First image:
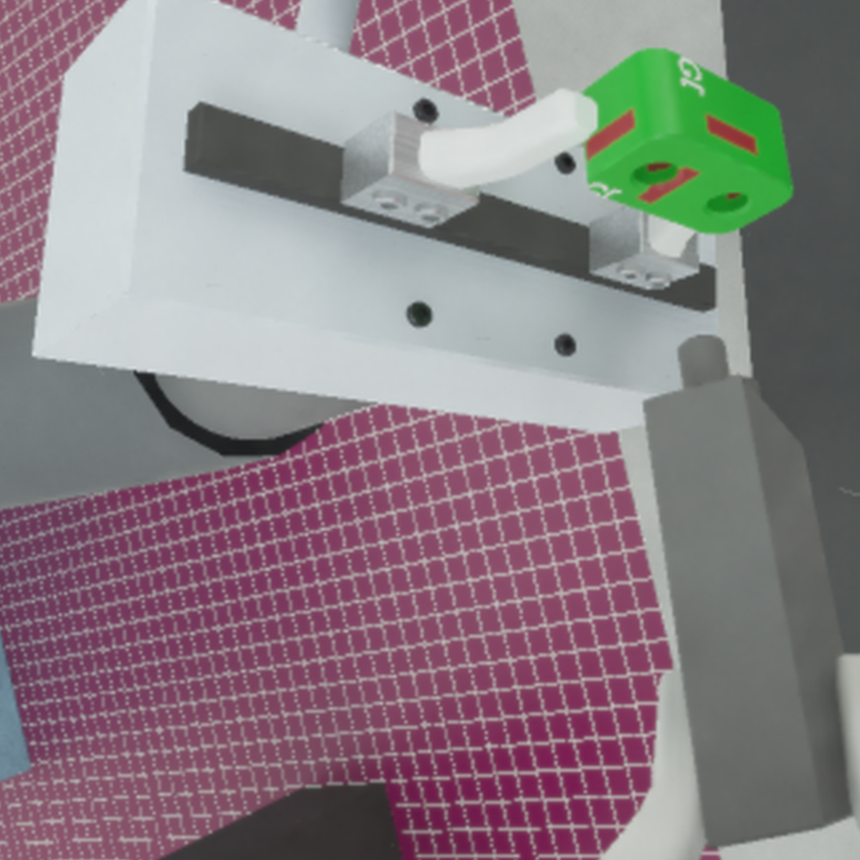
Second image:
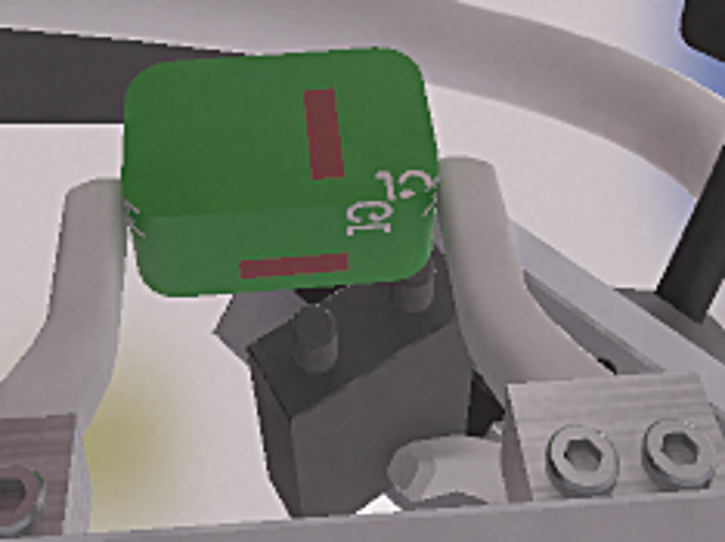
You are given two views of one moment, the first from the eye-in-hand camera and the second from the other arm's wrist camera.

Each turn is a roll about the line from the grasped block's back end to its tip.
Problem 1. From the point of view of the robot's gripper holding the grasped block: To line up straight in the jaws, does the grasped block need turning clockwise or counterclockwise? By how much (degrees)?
Clockwise, 14°

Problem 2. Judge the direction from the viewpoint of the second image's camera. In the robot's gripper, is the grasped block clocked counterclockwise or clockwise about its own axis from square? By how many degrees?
Clockwise, 14°

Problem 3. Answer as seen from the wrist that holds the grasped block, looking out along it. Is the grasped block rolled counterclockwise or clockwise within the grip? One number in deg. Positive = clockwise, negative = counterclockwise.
-14

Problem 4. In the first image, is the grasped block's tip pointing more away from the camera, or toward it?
Away

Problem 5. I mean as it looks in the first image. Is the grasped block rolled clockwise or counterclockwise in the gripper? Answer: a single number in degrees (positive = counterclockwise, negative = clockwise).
14
